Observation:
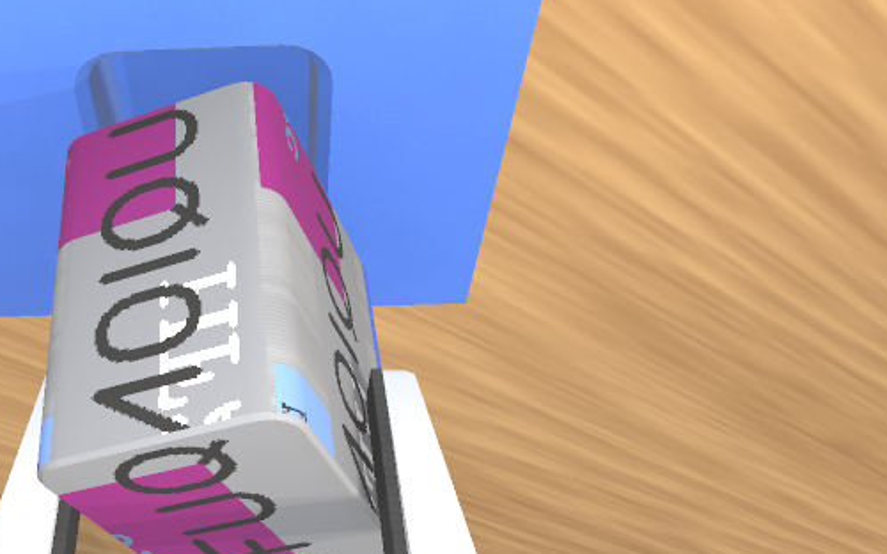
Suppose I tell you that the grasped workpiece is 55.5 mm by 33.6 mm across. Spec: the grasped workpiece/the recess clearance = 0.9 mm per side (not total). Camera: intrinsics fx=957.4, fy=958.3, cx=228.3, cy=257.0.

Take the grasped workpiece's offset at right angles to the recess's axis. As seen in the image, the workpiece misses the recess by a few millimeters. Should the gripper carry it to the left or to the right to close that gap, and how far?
To the left, 2.9 mm
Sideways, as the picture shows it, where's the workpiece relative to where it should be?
Too far right
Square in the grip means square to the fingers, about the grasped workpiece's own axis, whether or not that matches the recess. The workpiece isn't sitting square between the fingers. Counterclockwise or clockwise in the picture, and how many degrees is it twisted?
Counterclockwise, 23°
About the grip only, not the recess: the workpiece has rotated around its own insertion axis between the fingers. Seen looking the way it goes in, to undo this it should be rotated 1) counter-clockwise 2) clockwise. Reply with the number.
2
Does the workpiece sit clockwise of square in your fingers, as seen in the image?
No
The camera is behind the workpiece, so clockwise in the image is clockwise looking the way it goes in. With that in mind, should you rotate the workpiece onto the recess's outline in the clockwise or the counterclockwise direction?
Rotate it in the clockwise direction.
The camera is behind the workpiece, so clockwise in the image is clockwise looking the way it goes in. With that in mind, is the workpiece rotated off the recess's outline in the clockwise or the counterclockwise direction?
It's rotated off in the counterclockwise direction.
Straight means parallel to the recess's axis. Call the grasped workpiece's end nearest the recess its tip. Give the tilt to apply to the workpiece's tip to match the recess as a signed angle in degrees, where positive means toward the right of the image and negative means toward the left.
+2°
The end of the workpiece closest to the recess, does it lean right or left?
It leans left.
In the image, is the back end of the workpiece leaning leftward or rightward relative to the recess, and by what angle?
Rightward, 2°
